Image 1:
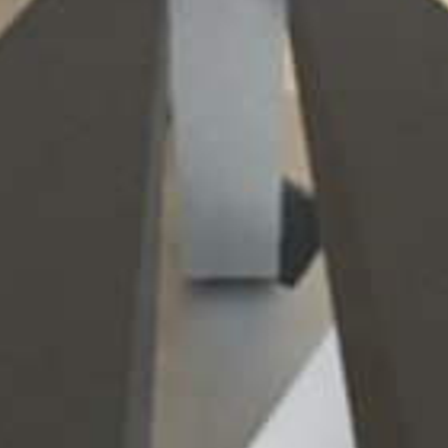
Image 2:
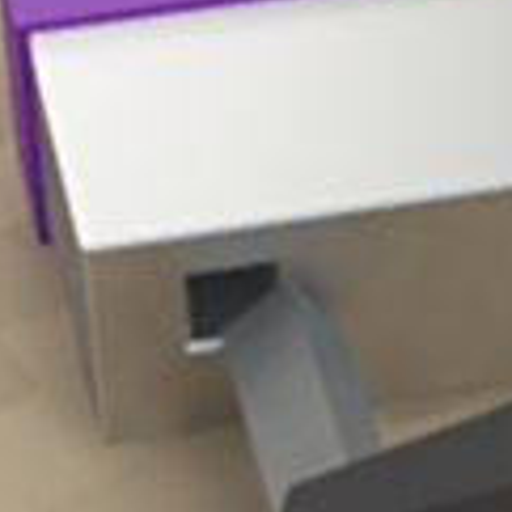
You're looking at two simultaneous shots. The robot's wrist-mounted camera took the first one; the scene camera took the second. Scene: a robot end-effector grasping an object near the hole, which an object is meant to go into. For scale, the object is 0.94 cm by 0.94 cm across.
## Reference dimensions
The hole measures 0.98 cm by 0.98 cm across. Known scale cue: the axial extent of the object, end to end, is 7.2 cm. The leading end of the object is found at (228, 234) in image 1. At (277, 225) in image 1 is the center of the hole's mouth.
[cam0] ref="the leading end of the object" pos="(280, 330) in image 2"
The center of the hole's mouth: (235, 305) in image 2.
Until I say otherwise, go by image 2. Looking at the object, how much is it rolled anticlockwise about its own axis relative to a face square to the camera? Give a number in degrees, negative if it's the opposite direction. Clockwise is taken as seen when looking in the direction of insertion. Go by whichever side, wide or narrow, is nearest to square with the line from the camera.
25

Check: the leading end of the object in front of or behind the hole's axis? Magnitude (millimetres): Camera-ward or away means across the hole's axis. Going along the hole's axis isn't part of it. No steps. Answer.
behind, 4 mm

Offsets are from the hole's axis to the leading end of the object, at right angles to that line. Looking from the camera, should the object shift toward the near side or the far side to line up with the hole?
Near side

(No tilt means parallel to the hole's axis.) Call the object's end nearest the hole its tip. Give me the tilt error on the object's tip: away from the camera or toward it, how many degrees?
Away from the camera, 4°

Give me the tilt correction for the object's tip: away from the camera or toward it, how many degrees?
Toward the camera, 4°
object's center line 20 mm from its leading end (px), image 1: (227, 114)
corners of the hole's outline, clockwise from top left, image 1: (264, 170), (343, 213), (291, 285), (210, 238)
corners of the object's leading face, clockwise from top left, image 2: (219, 332), (287, 279), (342, 328), (274, 380)
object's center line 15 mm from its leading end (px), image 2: (309, 417)
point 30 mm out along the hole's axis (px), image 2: (291, 501)
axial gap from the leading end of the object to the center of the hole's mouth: 2 mm
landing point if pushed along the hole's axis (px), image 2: (277, 319)
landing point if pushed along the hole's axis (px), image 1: (230, 244)

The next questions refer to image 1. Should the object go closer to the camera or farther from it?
Farther

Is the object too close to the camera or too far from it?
Too close

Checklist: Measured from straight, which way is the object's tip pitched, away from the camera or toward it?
The tip is pitched 3° away from the camera.
